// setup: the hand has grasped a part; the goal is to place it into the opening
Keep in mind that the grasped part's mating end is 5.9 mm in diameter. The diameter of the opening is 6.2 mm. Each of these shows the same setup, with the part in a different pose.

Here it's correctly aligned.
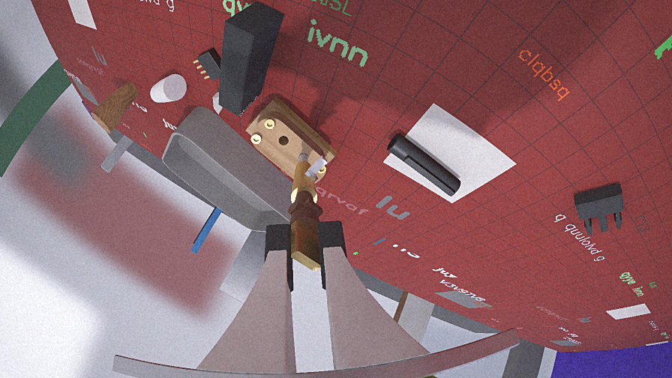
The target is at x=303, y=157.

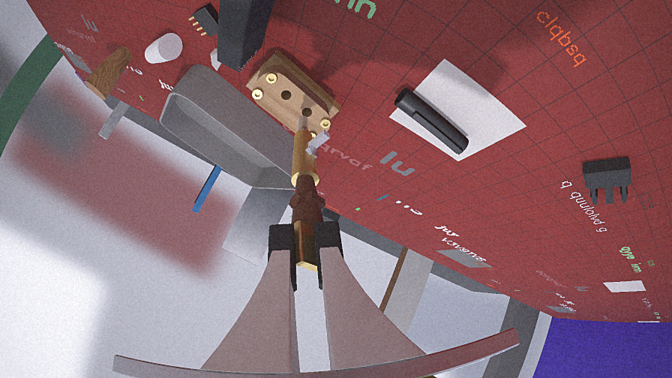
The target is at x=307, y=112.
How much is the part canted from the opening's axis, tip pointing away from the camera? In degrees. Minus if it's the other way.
-10

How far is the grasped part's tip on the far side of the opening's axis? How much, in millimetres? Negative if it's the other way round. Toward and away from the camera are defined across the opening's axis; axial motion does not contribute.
+1.1

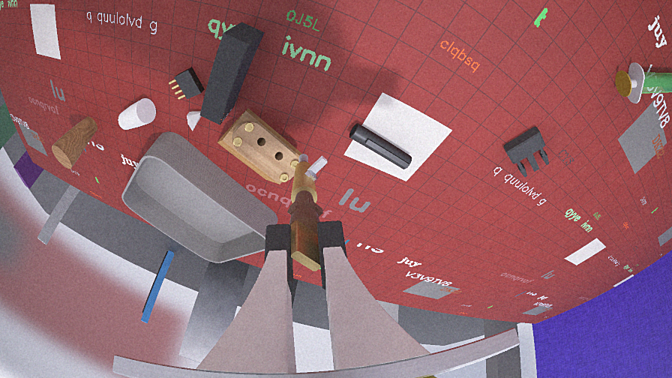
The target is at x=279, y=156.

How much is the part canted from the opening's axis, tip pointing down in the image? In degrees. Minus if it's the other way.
-10

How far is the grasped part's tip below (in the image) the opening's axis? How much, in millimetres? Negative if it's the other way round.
-3.1

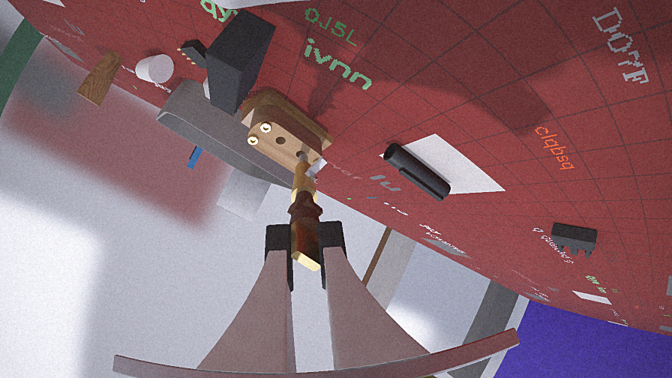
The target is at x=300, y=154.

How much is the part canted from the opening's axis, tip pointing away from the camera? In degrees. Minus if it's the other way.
+20

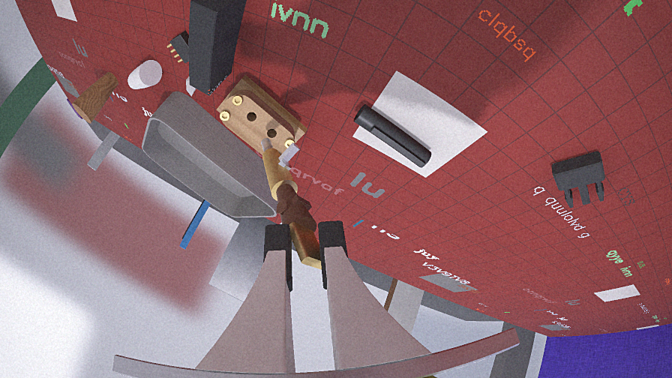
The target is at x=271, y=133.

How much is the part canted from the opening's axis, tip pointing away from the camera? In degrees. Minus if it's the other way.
-4

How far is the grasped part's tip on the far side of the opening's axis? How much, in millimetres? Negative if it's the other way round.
+2.5

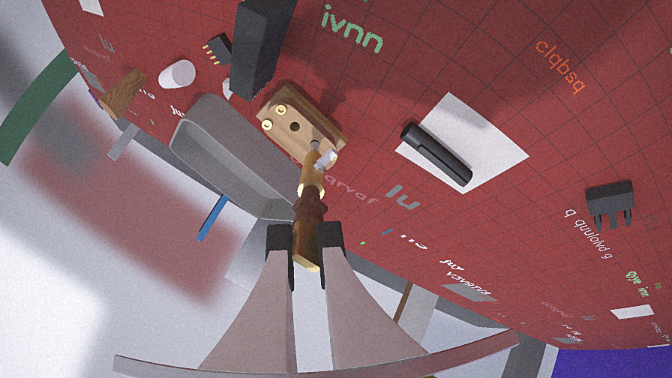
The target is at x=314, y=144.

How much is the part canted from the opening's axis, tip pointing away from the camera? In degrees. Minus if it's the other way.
-4

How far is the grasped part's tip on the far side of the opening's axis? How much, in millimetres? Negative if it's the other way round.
0.0

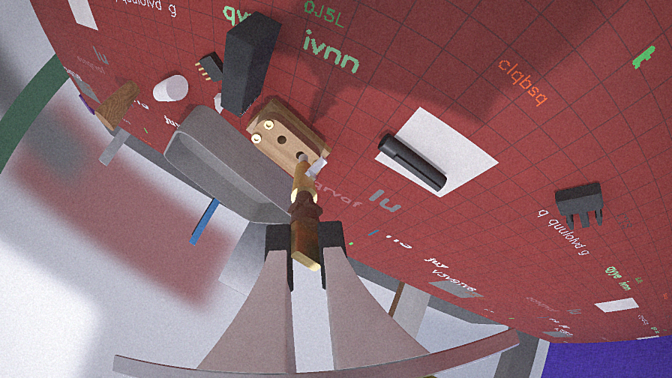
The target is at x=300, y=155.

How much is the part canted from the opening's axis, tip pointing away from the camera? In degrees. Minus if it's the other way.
+2

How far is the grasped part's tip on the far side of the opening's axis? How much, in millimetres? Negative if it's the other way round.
-4.0

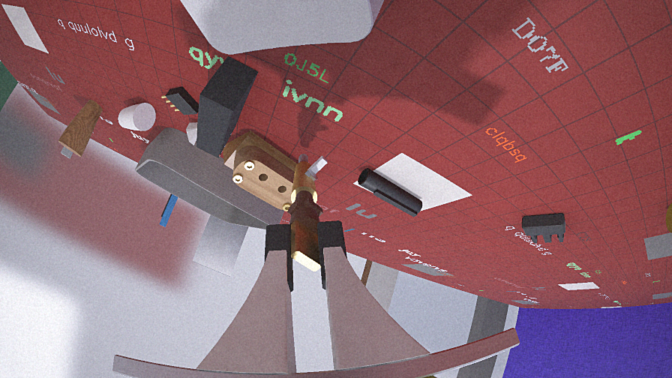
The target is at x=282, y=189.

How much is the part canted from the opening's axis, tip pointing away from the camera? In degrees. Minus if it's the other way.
+11

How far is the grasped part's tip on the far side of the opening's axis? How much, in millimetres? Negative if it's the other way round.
-23.5
